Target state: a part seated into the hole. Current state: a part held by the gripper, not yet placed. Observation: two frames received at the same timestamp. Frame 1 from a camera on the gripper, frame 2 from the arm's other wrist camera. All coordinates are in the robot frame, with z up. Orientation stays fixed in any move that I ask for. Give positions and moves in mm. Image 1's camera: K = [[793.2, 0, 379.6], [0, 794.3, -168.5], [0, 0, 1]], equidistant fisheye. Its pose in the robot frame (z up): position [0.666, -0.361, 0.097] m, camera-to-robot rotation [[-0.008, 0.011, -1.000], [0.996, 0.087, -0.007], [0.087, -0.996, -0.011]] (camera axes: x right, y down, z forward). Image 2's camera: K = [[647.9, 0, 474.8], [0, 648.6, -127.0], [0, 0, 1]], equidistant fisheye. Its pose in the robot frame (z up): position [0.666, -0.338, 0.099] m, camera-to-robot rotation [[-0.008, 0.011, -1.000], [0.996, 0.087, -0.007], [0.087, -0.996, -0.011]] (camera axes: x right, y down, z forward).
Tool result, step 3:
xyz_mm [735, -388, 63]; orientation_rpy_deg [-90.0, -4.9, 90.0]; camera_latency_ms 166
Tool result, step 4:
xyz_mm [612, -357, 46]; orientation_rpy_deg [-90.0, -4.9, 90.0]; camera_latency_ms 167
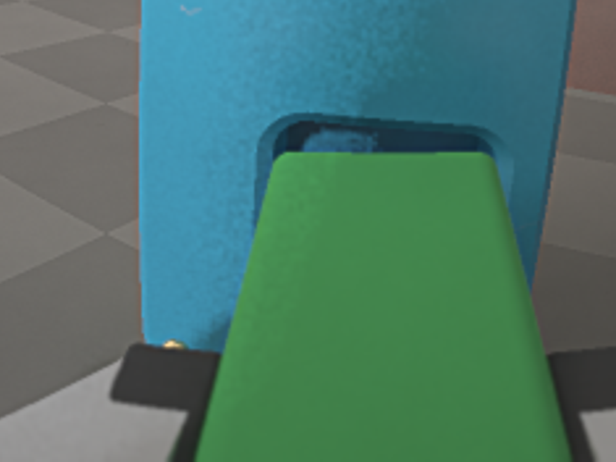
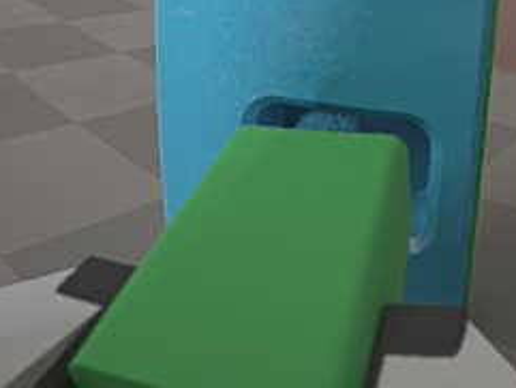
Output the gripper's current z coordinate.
46 mm
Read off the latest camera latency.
167 ms
